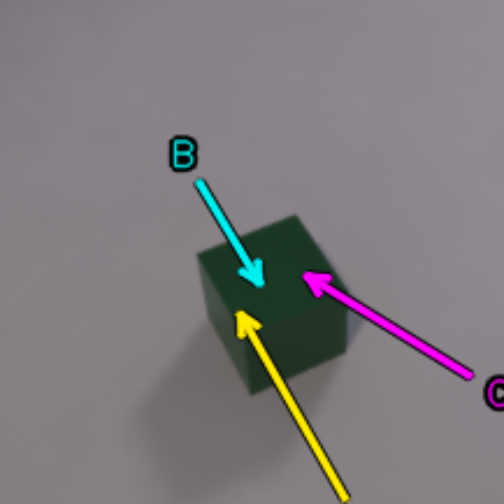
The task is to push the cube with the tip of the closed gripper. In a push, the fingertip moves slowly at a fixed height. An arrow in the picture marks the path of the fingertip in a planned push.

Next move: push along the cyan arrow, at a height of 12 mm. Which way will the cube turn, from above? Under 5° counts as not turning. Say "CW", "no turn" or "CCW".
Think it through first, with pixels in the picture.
The push goes from (199, 182) to (259, 282).
In the picture, it goes mostly down.
The center of mass is at (273, 304).
The push's line passes through the center of mass.
Pushing down, through the center of mass, slides it with almost no turn.
Answer: no turn
